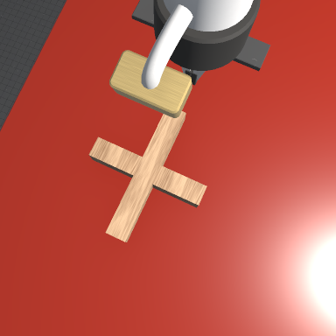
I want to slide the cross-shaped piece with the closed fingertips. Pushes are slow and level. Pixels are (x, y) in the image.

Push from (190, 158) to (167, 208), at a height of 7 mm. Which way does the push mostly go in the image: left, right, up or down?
down

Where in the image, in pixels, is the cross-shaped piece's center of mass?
(147, 172)

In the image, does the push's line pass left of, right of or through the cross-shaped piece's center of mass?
Right of it

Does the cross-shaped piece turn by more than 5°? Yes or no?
Yes
